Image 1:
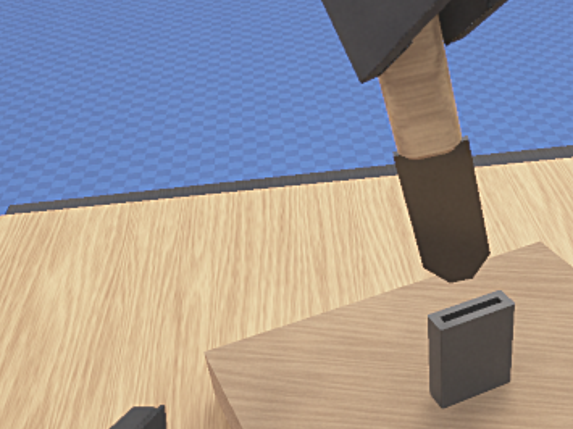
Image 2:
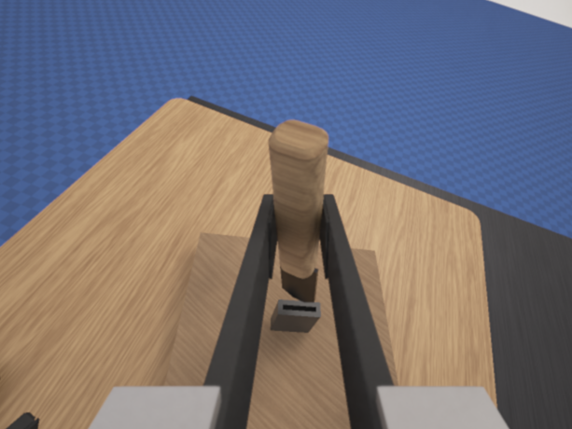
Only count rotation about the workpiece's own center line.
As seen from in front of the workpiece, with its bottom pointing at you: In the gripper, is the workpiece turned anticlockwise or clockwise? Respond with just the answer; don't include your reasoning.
anticlockwise
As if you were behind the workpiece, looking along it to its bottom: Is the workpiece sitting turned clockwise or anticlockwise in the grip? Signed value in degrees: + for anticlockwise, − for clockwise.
-25
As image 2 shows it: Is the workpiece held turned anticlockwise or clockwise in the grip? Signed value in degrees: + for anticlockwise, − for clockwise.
-25
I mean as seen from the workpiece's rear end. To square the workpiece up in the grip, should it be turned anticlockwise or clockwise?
anticlockwise
